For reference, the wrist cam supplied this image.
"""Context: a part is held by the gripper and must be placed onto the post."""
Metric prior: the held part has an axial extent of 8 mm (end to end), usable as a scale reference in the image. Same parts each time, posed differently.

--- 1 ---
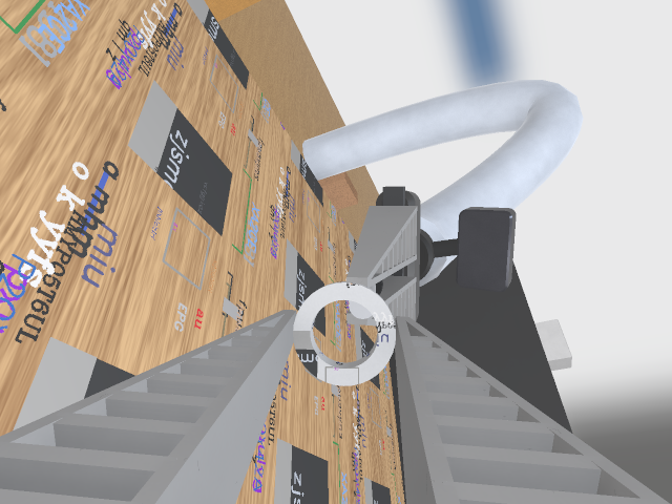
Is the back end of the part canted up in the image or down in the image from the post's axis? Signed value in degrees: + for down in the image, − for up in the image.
-8
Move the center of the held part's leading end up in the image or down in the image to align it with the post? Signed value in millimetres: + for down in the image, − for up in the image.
-3.4
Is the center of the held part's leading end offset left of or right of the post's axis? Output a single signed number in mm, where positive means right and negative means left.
-5.7
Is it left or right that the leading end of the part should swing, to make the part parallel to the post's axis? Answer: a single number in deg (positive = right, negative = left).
1
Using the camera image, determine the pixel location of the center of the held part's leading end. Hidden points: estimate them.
(345, 330)
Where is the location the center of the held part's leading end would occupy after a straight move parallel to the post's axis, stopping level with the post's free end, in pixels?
(348, 313)
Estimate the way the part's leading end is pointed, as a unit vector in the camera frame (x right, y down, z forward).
[0.06, 0.02, 1.00]

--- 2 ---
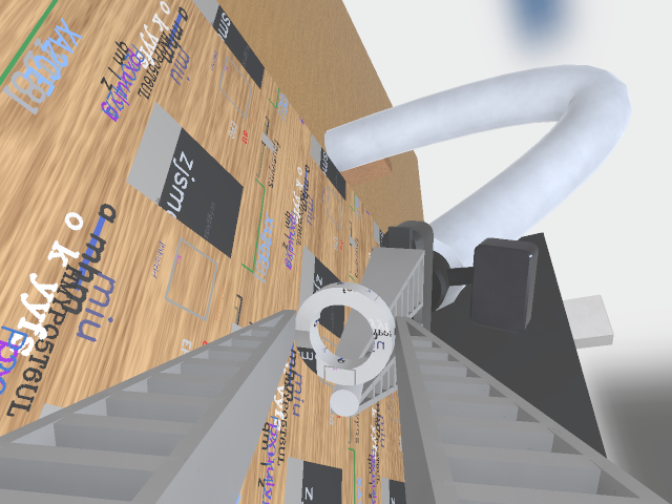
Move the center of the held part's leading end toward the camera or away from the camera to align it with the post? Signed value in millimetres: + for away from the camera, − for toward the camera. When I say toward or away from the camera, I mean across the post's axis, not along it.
32.2
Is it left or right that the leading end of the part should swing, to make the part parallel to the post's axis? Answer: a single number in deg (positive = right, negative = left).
-8
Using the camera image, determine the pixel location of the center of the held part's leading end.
(347, 329)
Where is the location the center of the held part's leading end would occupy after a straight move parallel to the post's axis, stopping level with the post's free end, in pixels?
(349, 323)
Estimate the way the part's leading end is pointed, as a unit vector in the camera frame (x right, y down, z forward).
[0.31, -0.18, 0.94]

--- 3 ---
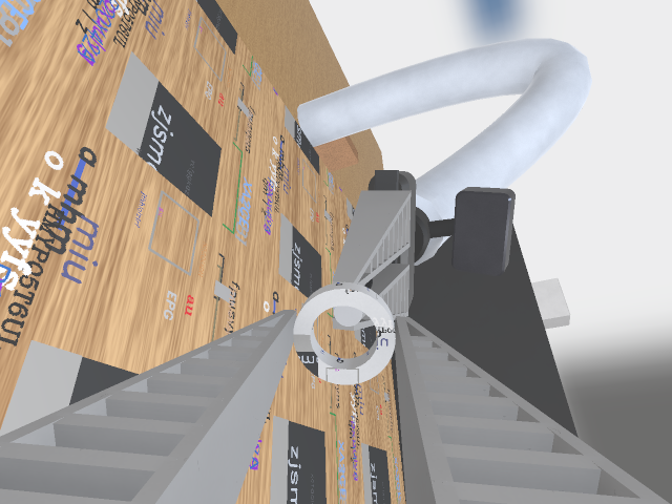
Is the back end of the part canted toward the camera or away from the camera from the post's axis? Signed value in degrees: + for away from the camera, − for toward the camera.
0
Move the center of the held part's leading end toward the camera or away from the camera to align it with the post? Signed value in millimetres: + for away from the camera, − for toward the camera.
0.0
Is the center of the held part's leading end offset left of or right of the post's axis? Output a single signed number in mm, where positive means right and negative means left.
0.0
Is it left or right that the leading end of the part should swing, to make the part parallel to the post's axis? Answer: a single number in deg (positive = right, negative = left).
0
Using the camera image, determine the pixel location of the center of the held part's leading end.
(345, 328)
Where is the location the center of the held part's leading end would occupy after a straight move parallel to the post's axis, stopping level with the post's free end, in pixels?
(348, 313)
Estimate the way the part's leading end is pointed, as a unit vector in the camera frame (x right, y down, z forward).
[0.09, -0.21, 0.97]

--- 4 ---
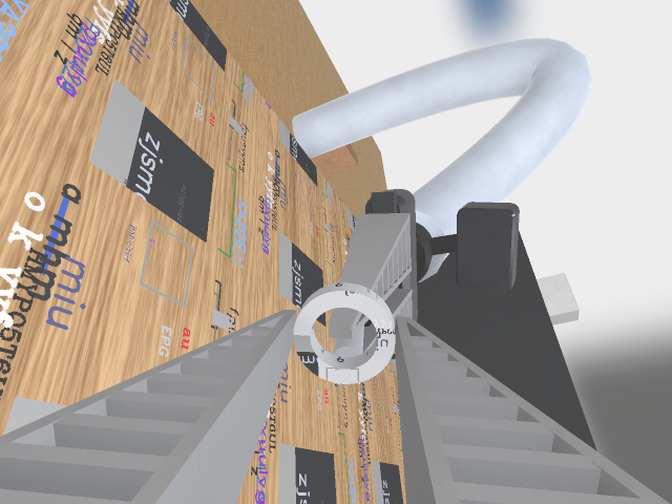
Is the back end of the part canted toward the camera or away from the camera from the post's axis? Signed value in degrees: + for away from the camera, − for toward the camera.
3
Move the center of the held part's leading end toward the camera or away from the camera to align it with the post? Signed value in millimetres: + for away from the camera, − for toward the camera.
13.3
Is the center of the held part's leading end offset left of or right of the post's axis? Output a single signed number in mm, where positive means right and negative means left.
-2.2
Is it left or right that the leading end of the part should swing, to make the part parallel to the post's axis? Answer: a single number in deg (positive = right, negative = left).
0
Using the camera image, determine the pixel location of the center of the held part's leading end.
(345, 328)
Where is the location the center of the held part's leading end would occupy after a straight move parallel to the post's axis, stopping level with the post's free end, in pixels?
(345, 327)
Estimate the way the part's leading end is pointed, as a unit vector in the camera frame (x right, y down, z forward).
[0.10, -0.26, 0.96]
